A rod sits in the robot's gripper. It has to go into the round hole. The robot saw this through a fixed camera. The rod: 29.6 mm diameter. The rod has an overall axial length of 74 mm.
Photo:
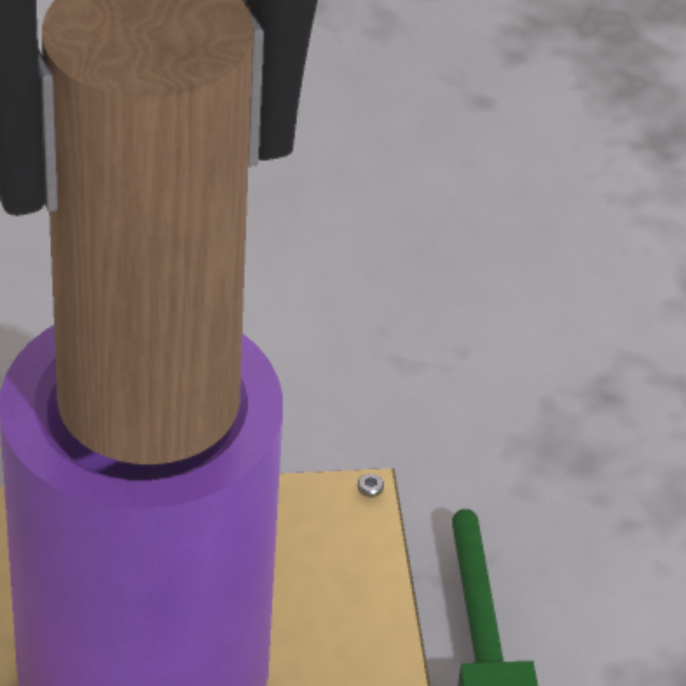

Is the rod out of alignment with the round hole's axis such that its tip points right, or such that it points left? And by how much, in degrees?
0 degrees
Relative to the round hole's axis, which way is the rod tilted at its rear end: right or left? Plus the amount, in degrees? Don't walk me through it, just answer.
0 degrees
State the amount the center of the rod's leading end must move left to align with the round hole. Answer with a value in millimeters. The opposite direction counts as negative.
1
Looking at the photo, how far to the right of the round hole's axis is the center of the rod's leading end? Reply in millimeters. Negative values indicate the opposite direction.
1
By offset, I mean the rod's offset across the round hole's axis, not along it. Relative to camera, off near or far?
Near
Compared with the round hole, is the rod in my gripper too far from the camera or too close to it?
It's too close to the camera.
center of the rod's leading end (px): (148, 396)
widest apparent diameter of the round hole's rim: 189 px
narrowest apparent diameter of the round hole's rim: 136 px
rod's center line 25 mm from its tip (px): (148, 284)
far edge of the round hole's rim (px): (140, 335)
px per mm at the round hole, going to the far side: 4.4
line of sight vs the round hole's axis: 44 degrees
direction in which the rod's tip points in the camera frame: [0.02, 0.65, 0.76]
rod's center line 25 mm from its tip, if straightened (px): (148, 284)
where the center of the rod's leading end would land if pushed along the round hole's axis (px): (148, 424)
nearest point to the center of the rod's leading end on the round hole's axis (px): (140, 373)
